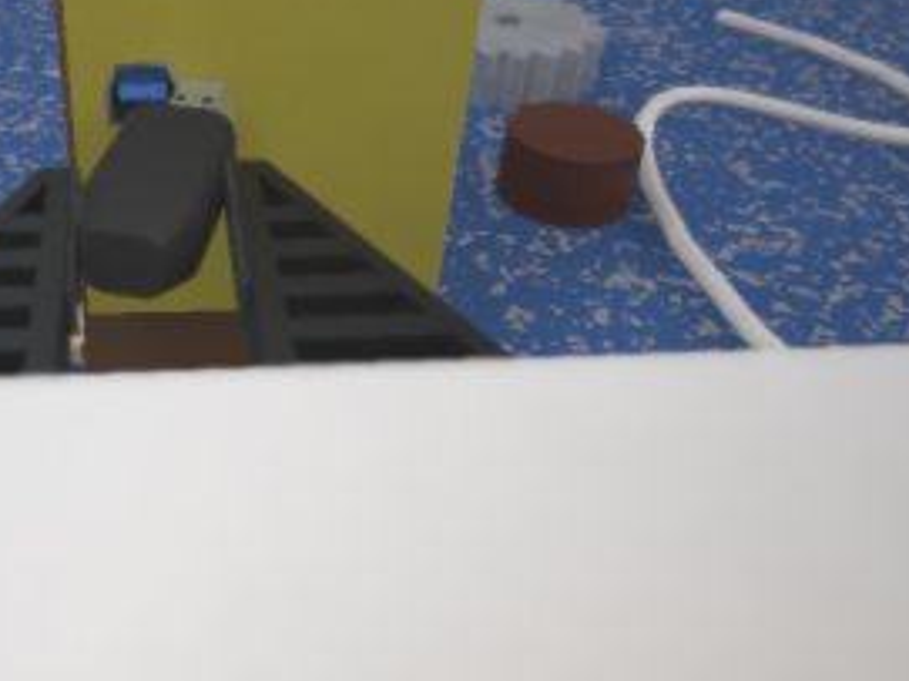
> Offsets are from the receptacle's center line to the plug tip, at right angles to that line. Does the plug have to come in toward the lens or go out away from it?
in
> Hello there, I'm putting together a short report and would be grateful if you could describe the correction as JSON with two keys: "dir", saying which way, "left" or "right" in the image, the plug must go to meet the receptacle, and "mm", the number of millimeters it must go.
{"dir": "left", "mm": 8.2}
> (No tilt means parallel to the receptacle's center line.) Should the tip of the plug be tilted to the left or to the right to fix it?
The tip should be tilted to the left.
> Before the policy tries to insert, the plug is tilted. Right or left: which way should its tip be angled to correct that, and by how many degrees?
Left, 16 degrees
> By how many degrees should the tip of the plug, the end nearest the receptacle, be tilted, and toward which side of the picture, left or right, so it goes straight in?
16° to the left
